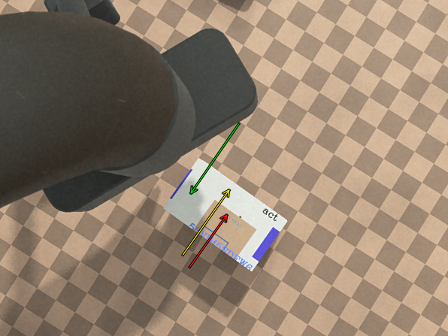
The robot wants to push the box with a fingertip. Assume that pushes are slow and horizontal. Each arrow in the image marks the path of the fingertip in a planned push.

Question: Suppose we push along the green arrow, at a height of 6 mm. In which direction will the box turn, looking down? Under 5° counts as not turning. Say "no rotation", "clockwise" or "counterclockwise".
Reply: counterclockwise
